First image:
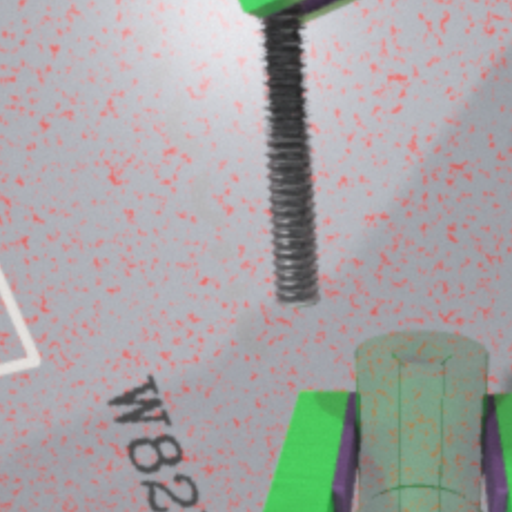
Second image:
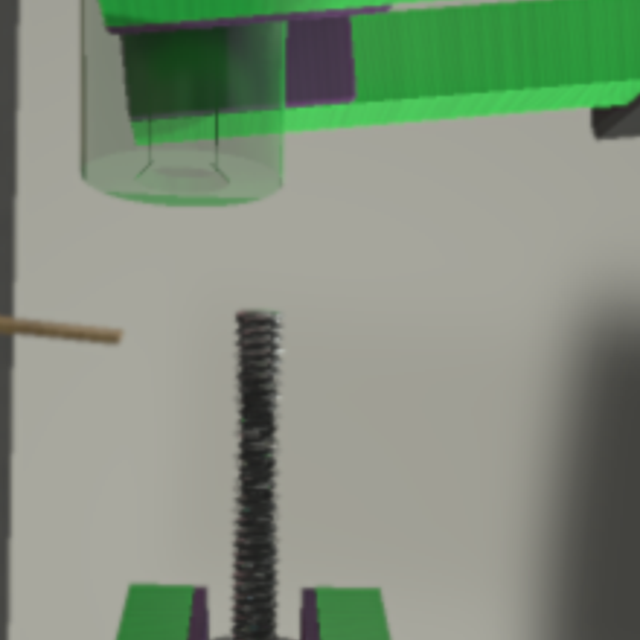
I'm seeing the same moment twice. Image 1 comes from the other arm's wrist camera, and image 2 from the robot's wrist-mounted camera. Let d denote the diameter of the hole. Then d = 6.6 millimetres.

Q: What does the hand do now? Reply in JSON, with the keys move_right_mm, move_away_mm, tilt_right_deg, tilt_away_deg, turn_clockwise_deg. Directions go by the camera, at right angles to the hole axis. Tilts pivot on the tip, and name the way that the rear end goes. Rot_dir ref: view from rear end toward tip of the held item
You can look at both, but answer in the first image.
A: {"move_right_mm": 16.8, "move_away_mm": 7.0, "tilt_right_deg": 0, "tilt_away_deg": 0, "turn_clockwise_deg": 0}
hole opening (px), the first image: (422, 352)
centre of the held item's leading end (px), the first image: (298, 301)
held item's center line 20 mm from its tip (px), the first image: (288, 139)
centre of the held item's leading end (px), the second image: (259, 312)
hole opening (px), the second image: (182, 181)
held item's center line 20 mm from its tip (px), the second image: (256, 484)
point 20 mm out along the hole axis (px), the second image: (181, 389)
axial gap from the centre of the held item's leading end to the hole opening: 10.0 mm
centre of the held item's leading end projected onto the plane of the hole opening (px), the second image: (260, 223)
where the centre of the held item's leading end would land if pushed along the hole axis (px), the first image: (302, 373)
